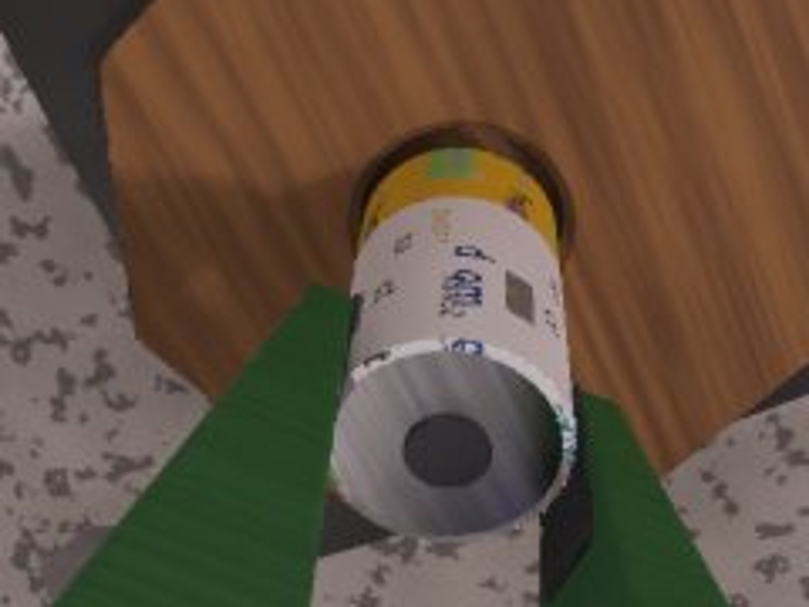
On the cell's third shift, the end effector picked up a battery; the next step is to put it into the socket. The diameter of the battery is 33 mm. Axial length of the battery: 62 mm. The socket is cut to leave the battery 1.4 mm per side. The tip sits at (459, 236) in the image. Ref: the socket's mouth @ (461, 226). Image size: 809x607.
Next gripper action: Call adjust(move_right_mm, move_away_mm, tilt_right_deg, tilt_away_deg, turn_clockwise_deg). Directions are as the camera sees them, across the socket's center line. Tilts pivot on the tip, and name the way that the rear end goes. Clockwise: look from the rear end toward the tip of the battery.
adjust(0.3, 0.0, 0, 0, 0)

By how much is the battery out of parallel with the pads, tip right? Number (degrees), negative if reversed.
0
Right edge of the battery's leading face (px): (555, 241)
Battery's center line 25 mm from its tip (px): (455, 309)
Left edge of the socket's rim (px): (358, 221)
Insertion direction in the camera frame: [0.00, -0.36, 0.93]
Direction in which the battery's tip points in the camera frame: [0.00, -0.36, 0.93]
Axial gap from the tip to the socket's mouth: 3.6 mm
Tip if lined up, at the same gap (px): (460, 236)
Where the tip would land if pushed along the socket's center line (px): (459, 226)
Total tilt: 0°
